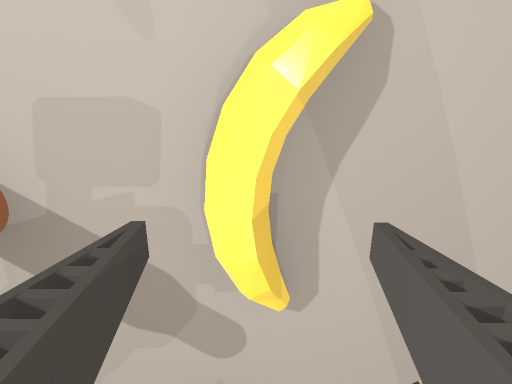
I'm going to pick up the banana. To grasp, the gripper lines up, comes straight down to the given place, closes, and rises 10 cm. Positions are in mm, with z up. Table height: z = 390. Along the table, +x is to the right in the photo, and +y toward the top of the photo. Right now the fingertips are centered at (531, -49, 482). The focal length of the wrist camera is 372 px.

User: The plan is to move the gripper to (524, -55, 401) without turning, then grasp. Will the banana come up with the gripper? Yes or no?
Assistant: Yes

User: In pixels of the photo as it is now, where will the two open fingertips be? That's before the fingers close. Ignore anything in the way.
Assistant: (183, 169) and (308, 170)

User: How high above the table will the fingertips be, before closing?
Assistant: 11 mm

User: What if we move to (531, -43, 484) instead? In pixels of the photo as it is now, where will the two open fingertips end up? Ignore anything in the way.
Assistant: (143, 219) and (375, 221)

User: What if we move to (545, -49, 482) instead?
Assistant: (199, 239) and (424, 240)
